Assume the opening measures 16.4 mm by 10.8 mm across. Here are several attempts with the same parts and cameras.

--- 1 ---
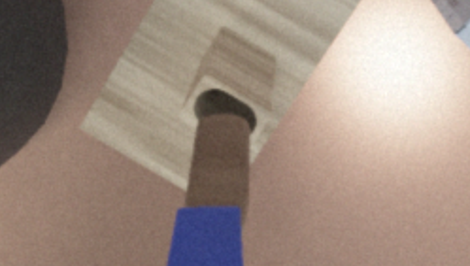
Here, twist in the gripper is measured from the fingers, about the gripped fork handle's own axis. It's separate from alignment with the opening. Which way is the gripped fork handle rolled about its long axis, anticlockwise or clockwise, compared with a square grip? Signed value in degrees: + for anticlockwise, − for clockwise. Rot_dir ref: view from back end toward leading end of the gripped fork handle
0.0
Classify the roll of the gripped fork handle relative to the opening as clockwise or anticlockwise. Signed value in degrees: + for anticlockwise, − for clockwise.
31.8
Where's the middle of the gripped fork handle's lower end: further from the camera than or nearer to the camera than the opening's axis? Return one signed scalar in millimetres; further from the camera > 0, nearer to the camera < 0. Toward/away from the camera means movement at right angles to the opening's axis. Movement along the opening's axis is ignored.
2
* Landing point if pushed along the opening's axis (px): (223, 121)

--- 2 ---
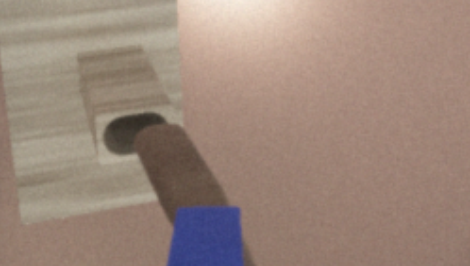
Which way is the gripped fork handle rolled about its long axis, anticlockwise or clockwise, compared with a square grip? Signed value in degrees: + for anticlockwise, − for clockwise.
0.0
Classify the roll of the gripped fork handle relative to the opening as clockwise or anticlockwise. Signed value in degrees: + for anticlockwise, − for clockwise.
0.0
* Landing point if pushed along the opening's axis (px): (154, 129)

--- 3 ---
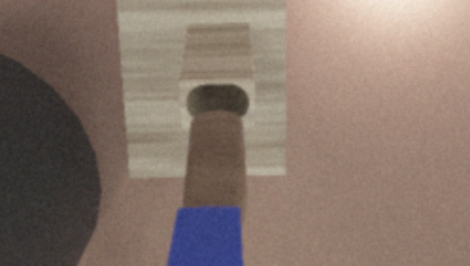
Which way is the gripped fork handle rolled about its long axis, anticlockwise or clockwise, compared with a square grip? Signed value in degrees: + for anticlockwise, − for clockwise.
0.0
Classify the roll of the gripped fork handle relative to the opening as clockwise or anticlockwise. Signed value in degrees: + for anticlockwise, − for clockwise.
0.0
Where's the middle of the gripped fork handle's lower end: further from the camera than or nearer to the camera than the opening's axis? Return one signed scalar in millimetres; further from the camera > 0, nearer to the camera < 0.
0
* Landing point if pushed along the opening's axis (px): (217, 103)

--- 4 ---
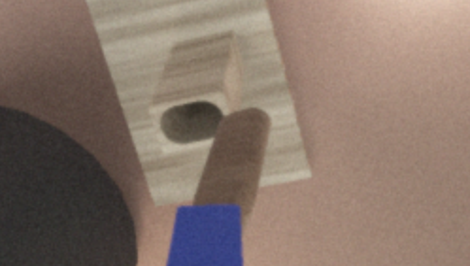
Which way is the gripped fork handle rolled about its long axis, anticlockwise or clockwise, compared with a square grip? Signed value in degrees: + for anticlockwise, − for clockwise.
17.5
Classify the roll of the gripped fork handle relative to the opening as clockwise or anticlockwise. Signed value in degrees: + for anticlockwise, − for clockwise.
4.0
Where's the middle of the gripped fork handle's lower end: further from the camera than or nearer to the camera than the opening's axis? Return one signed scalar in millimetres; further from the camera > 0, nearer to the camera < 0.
-5
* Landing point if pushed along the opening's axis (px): (247, 116)

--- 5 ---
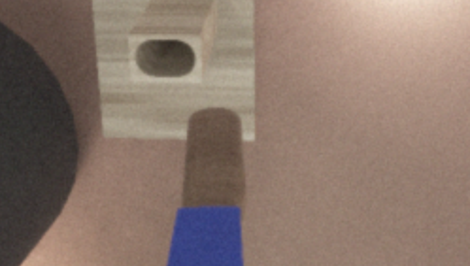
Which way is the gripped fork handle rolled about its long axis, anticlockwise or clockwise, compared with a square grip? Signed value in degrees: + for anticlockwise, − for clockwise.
0.1
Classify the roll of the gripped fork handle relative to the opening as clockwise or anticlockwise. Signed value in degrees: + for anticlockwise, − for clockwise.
0.0
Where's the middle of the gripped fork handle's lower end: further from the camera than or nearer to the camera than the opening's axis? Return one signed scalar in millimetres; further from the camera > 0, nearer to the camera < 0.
3
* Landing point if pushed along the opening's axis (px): (221, 87)

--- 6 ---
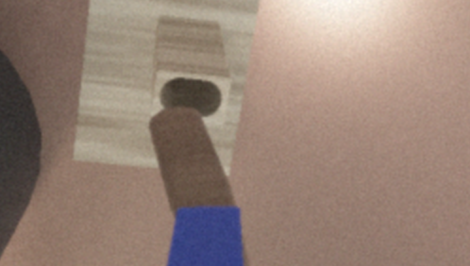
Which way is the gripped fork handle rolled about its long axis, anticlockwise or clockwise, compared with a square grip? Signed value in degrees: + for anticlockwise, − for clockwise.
2.0
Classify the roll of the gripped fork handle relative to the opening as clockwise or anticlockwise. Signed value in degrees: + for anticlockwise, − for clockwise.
12.0
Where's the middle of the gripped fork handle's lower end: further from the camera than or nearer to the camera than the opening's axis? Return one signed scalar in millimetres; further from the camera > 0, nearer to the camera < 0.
-1
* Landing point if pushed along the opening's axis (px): (172, 94)

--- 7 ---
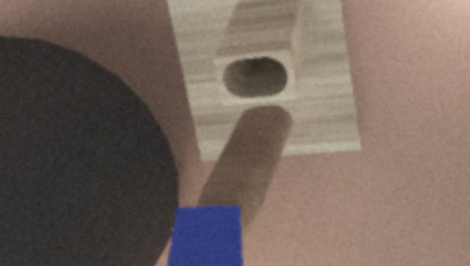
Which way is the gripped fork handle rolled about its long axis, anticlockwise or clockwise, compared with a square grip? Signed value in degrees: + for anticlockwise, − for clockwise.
7.9
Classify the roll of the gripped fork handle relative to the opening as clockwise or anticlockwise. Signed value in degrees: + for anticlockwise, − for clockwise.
-0.5
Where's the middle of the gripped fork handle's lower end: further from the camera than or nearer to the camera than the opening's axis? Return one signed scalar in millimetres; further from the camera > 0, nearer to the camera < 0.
5
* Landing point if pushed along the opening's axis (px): (272, 101)

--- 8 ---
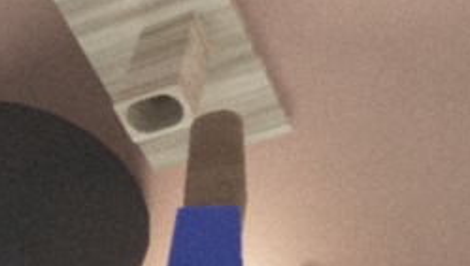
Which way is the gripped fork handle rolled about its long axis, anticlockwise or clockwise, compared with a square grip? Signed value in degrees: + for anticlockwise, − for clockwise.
10.4
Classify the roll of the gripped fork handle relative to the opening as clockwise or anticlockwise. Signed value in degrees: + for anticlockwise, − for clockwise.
-11.5
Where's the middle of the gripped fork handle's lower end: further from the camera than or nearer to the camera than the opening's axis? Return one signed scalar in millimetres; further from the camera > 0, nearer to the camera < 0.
-12
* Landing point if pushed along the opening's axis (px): (221, 91)
